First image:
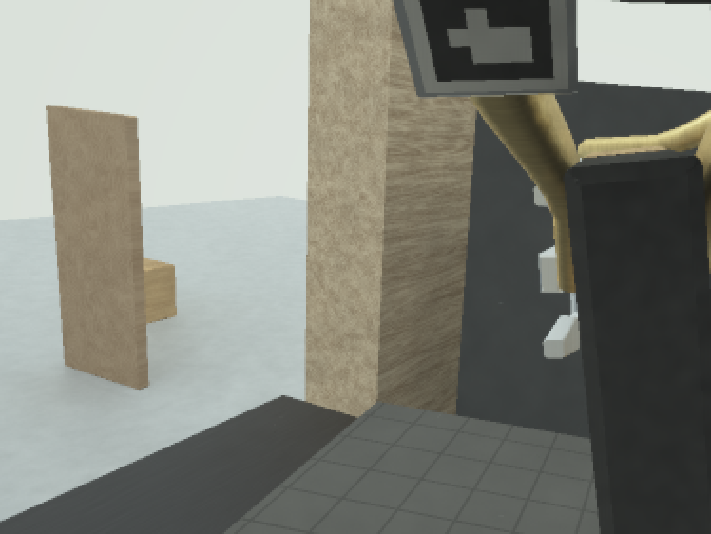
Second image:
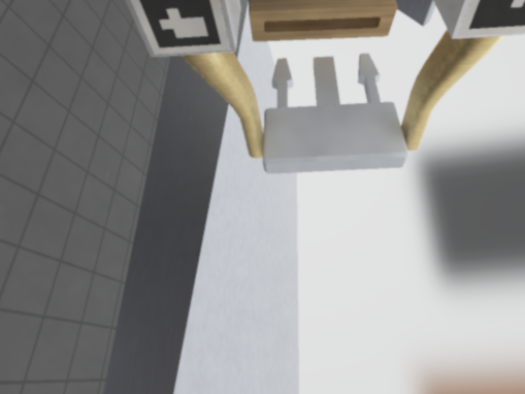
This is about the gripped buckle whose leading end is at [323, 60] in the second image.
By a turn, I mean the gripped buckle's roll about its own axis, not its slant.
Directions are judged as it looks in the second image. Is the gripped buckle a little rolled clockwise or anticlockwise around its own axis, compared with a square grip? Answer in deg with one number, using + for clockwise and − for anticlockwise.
0
